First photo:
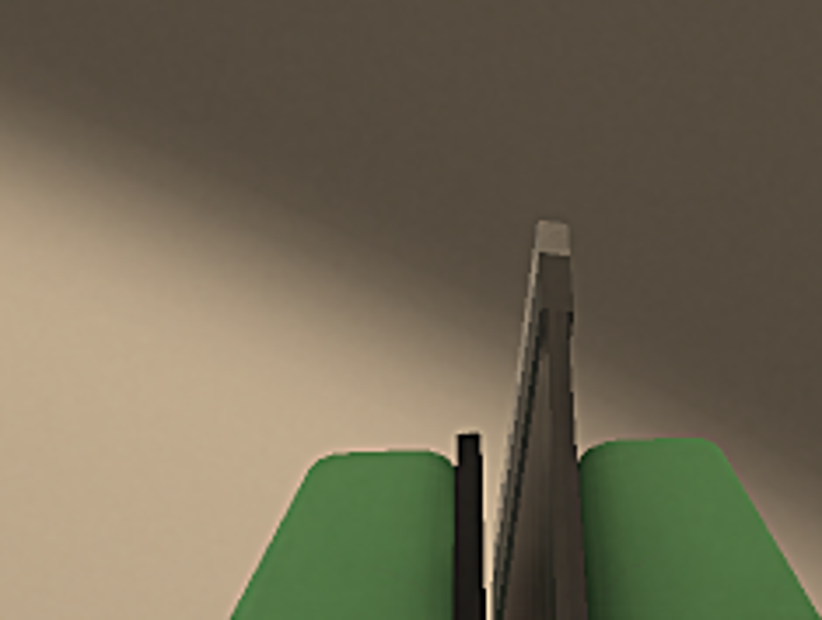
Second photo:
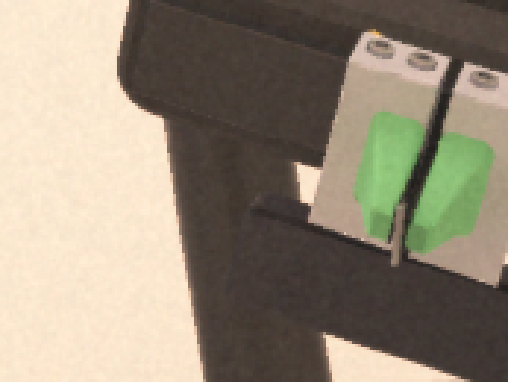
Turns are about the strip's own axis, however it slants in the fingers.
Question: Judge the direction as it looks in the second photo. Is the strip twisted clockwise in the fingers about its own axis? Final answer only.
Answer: no

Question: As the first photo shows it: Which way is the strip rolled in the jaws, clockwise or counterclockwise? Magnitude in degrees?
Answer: 9.5° clockwise
